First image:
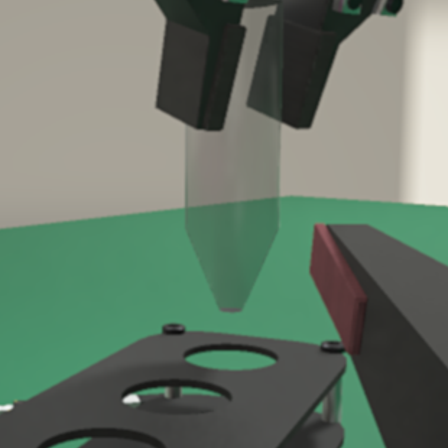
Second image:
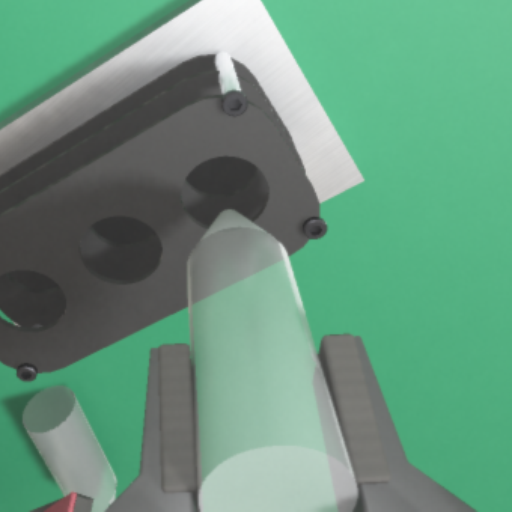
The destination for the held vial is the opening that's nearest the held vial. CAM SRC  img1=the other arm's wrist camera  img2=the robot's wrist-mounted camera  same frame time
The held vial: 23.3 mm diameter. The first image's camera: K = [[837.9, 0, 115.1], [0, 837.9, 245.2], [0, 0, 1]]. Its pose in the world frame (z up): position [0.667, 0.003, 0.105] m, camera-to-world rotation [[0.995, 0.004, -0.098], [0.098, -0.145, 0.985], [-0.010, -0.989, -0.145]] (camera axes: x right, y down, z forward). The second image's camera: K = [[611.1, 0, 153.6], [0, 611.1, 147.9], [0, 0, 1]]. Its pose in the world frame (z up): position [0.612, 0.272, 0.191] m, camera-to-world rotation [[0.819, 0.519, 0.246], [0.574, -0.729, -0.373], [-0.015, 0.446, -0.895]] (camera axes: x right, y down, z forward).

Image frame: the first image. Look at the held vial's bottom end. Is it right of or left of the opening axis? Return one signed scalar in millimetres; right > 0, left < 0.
0
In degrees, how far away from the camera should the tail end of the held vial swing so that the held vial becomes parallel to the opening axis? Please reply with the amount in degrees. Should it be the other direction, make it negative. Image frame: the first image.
0
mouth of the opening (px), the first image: (230, 355)
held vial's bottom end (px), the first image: (230, 310)
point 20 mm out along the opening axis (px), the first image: (231, 278)
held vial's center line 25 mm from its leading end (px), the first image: (231, 211)
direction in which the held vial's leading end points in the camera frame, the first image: [0.01, 0.99, 0.15]
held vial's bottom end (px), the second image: (229, 219)
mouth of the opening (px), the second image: (224, 195)
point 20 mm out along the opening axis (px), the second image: (232, 237)
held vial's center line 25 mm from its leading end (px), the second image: (239, 281)
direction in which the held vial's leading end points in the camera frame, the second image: [0.01, -0.45, 0.89]
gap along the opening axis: 12 mm
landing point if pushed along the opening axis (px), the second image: (224, 195)
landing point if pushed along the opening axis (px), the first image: (230, 355)
